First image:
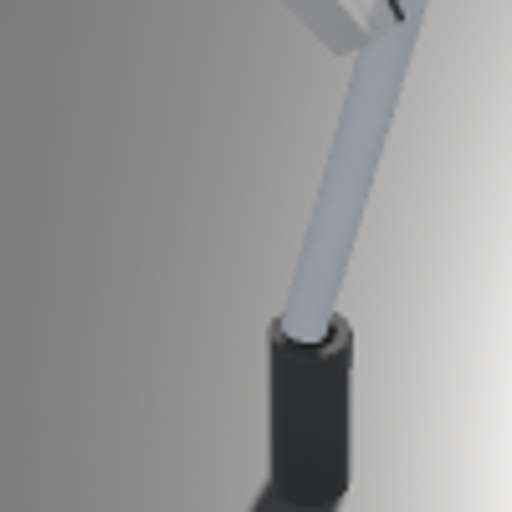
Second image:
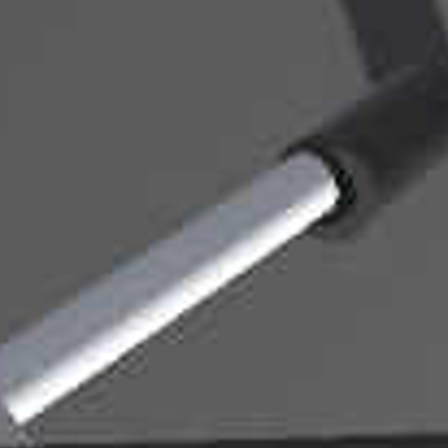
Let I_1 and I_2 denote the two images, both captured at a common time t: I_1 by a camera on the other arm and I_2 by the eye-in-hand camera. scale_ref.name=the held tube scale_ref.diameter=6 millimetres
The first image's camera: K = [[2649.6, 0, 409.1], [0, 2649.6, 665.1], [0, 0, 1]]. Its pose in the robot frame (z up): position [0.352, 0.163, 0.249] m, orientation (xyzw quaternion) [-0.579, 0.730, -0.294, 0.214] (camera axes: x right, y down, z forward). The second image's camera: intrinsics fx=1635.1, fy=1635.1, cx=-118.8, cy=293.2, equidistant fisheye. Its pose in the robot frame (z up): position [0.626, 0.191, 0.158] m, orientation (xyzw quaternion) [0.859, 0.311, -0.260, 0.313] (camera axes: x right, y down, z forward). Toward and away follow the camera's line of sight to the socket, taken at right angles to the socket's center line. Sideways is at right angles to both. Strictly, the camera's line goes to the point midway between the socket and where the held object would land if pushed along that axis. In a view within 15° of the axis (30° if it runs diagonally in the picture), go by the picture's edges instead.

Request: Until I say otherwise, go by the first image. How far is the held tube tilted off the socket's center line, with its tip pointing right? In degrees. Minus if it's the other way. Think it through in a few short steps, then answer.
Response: Tip at [303, 326]
30 mm back along its center line: [358, 142]
If it were straight, that would be at [303, 132]
The difference has a component of 54.9 px right
At about 8.35 px/mm, that's 54.9 / 8.35 = 6.6 mm
Its back end leans asin(6.6 / 30) = 13° that way, so its tip points left
Answer: -13

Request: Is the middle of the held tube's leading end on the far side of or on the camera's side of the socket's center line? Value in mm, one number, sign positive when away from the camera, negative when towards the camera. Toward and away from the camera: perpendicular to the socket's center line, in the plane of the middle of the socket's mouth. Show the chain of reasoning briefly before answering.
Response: The first image: tip at [303, 326], socket at [310, 331]
The second image: tip at [310, 182], socket at [323, 191]
Let g be the gap along the axis, d the offset away from the first image's camera, and s the offset to the right in the first image
s ≈ -0.8 mm
In the first image it looks 0.7 mm out along the axis: 0.76 g + 0.65 d = 0.7
In the second image it looks -1.4 mm across the axis (down is positive): 1.0 d - 0.02 s = -1.4
Solving: g = 2.1 mm, d = -1.4 mm
Answer: -1.4

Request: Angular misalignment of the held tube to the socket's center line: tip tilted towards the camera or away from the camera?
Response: Away
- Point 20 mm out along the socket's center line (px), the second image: [221, 268]
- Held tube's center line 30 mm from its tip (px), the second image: [94, 328]
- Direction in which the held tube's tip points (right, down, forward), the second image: [0.75, -0.44, 0.49]
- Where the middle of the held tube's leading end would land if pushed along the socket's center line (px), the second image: [320, 175]
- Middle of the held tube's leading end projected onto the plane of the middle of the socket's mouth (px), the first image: [304, 338]

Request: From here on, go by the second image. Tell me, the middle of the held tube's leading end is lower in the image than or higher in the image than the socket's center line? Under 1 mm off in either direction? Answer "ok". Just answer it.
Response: Higher
